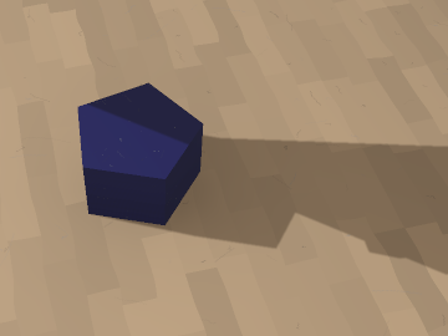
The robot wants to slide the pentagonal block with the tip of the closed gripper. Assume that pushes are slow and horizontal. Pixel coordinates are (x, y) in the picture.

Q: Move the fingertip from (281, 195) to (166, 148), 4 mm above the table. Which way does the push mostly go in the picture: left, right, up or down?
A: left

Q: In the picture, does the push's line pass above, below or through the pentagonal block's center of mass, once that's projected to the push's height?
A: Above it

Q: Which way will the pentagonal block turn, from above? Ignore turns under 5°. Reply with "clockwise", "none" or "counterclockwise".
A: counterclockwise
